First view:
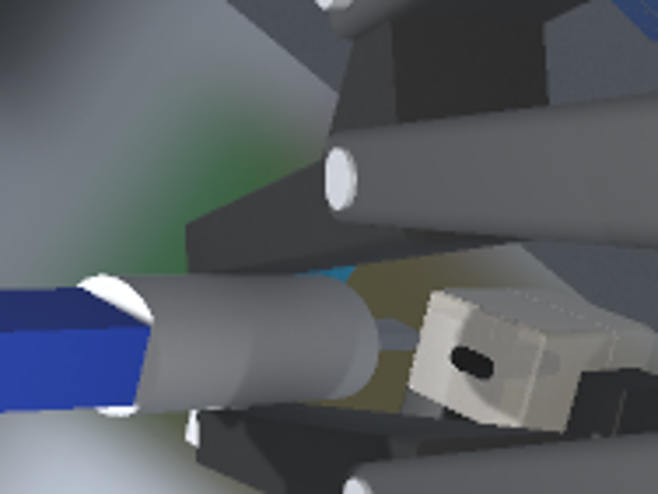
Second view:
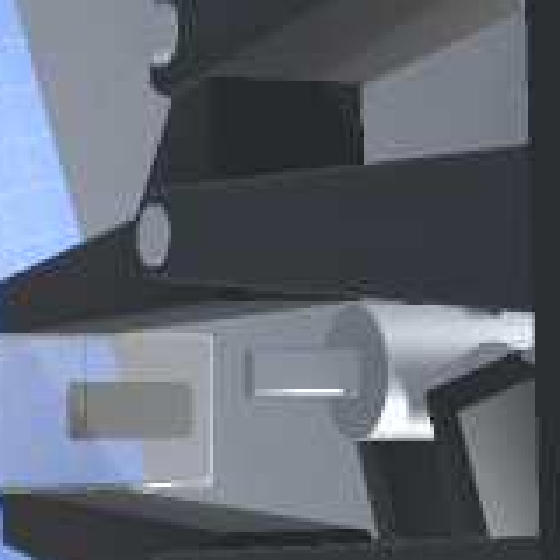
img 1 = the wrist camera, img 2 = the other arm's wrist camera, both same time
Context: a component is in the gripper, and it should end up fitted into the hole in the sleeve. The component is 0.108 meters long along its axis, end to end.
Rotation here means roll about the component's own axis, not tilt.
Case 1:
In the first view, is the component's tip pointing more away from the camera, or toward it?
Away
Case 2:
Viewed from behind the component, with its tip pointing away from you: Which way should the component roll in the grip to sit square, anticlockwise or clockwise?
Anticlockwise
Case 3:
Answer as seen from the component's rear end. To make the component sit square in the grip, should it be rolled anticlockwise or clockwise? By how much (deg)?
Anticlockwise, 23°
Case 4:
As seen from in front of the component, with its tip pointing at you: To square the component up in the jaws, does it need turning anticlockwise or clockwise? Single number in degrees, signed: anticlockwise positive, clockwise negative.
-23
